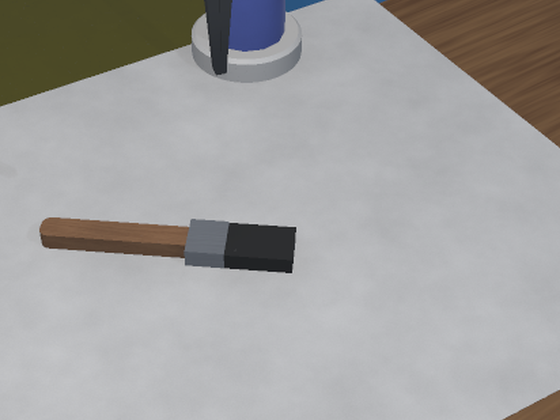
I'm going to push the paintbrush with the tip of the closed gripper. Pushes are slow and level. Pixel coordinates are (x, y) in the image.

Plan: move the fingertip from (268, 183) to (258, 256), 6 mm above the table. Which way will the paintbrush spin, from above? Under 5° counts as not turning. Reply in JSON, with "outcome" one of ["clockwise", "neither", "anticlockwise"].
{"outcome": "clockwise"}
